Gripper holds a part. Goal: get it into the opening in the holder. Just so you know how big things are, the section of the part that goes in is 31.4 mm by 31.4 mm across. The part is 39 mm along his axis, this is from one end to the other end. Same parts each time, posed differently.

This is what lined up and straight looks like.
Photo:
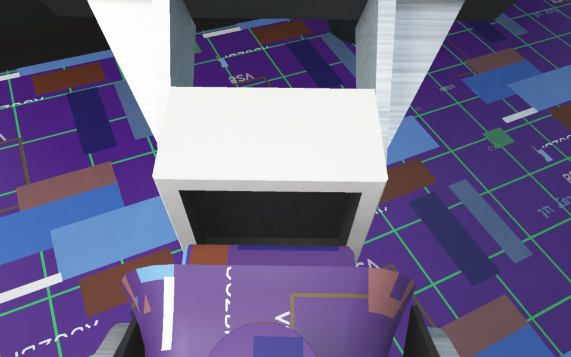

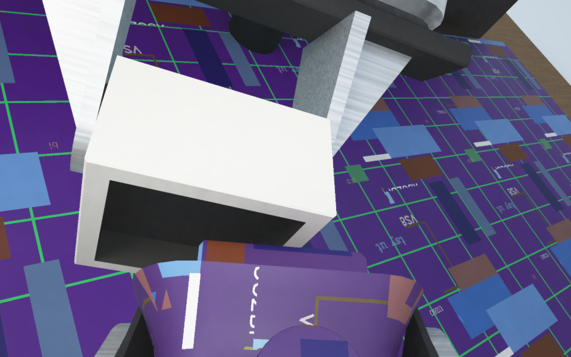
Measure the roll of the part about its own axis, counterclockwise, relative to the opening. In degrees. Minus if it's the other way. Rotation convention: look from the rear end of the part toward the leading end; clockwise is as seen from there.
12

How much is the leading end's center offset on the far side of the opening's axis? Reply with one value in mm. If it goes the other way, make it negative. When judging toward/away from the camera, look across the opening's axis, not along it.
4.9

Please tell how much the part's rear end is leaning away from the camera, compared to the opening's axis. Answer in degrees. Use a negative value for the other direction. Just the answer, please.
0

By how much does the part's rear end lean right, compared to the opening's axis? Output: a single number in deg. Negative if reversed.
1

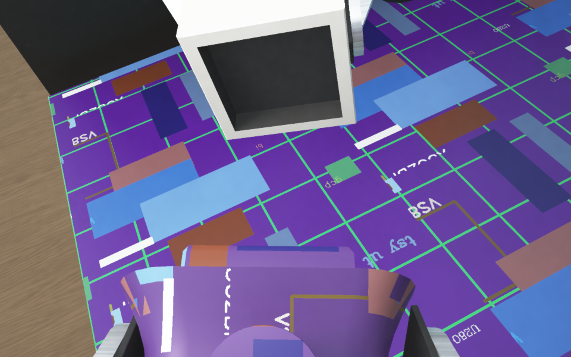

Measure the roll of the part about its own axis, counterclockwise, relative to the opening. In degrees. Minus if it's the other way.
-12

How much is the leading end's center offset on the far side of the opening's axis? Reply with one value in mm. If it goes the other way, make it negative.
-2.4

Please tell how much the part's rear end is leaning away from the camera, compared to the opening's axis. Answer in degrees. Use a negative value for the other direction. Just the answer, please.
0

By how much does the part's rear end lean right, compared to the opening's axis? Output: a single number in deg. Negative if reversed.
0

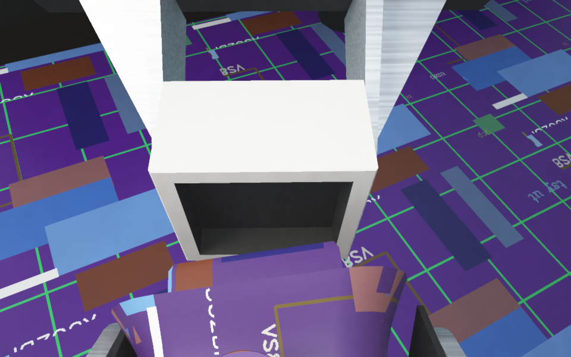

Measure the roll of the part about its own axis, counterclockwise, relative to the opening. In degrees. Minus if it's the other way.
9

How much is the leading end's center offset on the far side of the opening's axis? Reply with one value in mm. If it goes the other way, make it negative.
-2.2

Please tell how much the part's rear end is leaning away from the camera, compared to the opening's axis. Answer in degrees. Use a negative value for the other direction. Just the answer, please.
4

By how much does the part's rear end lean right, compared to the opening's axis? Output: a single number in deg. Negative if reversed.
5

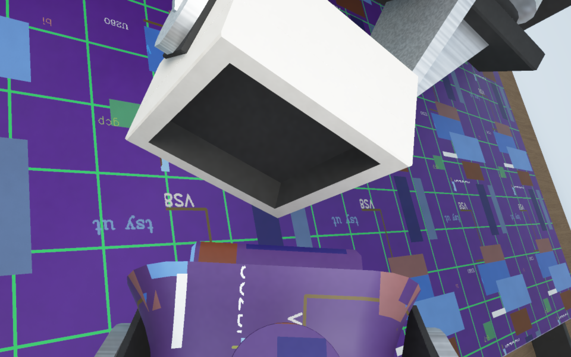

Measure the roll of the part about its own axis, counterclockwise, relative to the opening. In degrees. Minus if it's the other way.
32

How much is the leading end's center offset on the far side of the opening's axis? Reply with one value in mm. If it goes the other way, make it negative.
14.5

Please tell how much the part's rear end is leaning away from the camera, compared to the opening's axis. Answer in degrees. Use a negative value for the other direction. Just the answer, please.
-5

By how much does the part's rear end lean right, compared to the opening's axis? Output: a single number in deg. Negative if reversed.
10
